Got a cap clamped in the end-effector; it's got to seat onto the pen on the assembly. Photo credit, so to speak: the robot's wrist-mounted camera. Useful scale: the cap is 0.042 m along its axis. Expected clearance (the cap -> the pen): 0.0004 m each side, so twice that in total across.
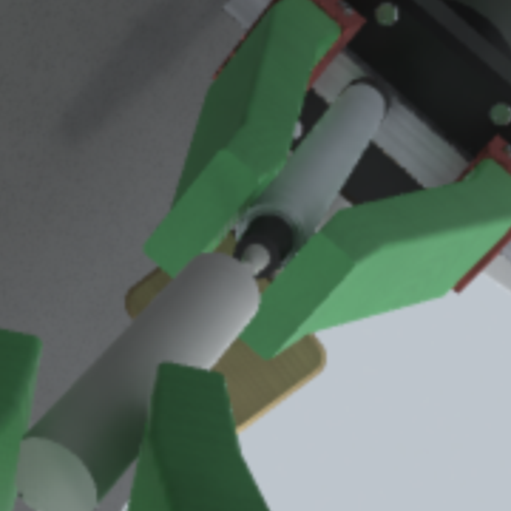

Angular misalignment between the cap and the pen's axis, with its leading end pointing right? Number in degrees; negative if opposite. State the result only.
11

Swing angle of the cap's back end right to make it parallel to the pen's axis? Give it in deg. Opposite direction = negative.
11

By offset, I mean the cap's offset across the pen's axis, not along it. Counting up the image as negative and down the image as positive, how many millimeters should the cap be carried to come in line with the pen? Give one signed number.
+4.5 mm

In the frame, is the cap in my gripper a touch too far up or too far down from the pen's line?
up

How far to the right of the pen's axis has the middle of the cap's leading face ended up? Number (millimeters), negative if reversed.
1.2

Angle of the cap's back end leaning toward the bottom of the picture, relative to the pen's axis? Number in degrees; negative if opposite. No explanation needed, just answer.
11

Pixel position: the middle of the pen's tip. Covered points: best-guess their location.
(246, 270)

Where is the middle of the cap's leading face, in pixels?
(221, 288)

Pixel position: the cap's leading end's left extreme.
(184, 280)

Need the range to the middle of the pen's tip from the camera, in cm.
19.4 cm

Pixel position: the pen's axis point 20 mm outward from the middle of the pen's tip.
(213, 318)

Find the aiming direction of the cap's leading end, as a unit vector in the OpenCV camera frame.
[0.46, -0.51, 0.73]

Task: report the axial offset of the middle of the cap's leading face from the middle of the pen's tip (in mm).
20.8

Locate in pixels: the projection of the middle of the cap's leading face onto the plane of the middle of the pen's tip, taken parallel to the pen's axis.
(256, 240)

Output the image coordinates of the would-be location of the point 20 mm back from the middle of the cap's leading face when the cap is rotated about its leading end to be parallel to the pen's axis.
(181, 344)
